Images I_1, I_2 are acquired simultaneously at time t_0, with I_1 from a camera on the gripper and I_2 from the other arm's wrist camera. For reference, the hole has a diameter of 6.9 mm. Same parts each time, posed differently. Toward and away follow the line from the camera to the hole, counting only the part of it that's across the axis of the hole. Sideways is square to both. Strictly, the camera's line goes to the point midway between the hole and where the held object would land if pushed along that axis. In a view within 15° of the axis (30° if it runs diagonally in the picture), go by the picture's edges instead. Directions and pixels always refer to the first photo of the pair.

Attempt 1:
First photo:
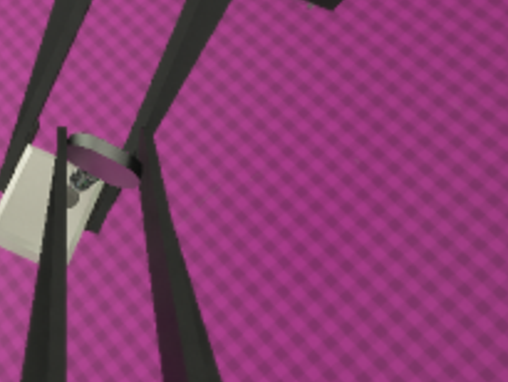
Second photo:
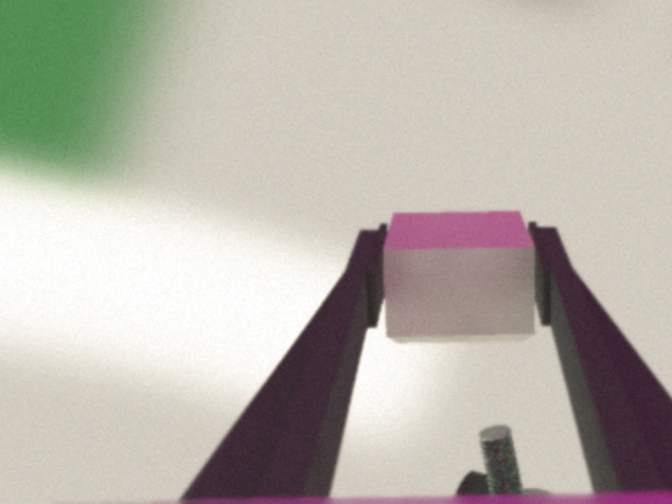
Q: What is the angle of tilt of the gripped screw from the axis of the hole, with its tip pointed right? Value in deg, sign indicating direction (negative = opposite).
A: -12

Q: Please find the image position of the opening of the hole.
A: (66, 196)

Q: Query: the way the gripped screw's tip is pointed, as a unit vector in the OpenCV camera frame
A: [-0.29, 0.34, 0.90]

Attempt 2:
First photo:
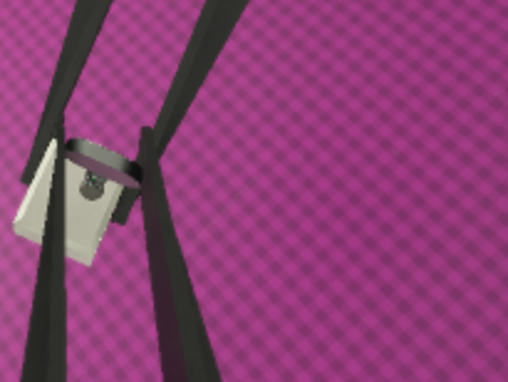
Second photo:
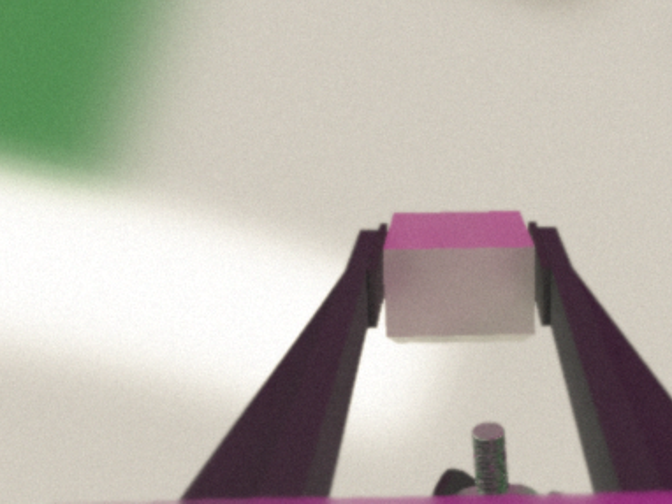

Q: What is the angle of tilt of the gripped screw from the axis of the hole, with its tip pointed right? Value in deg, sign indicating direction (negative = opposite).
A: -2

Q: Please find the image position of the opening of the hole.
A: (91, 188)

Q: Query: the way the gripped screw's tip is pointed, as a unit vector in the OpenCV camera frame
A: [-0.06, 0.27, 0.96]

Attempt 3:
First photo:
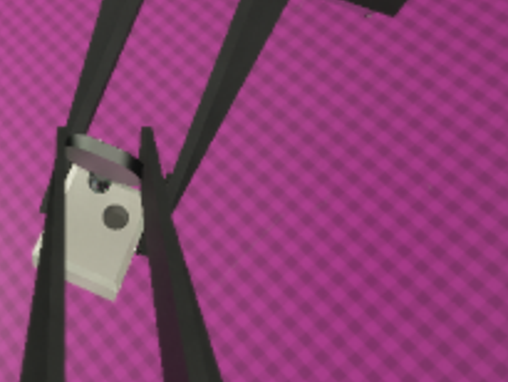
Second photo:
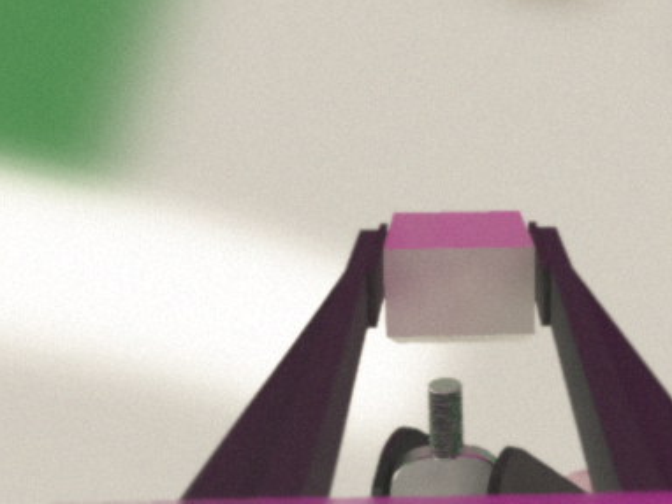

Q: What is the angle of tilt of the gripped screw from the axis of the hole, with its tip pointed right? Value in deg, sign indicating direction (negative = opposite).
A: -1

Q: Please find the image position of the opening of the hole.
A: (115, 217)

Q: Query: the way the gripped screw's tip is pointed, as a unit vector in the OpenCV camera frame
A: [-0.02, 0.38, 0.93]

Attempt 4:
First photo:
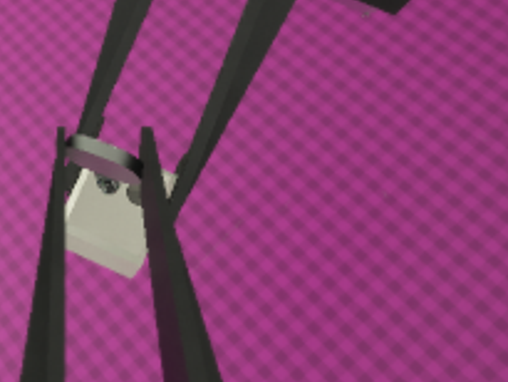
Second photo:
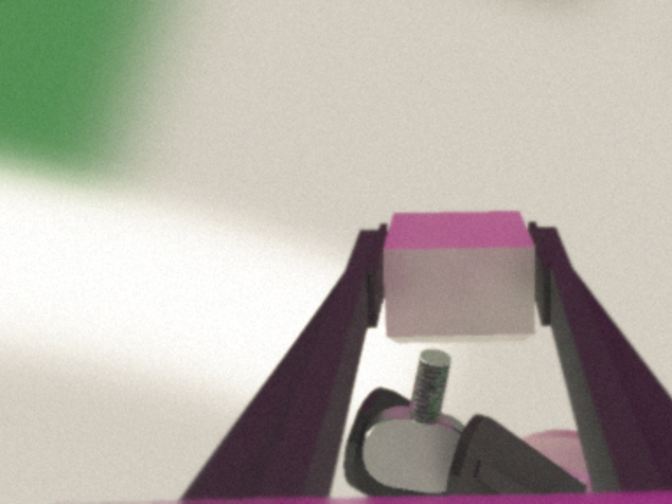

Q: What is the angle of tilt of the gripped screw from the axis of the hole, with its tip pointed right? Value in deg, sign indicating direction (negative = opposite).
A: +11

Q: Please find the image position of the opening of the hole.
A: (139, 193)

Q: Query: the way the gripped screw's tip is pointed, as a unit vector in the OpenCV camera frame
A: [0.11, 0.40, 0.91]

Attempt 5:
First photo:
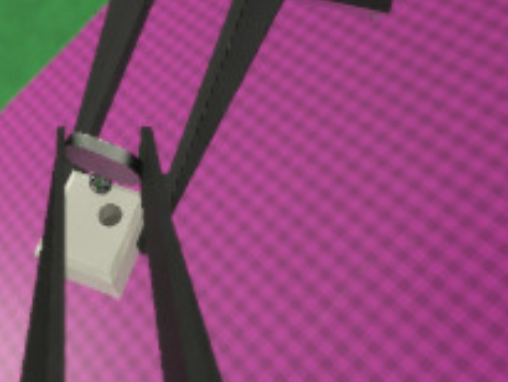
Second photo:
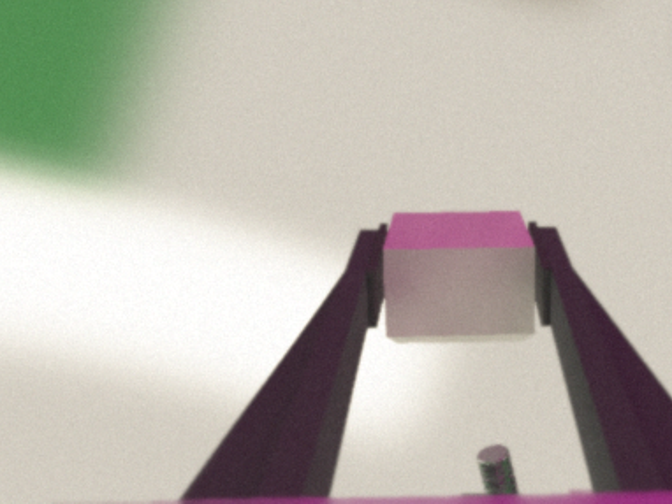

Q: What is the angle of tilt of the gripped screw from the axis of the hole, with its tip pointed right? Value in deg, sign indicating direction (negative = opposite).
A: -9

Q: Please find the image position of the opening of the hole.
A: (110, 214)

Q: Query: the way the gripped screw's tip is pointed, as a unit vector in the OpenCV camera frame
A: [0.00, 0.41, 0.91]
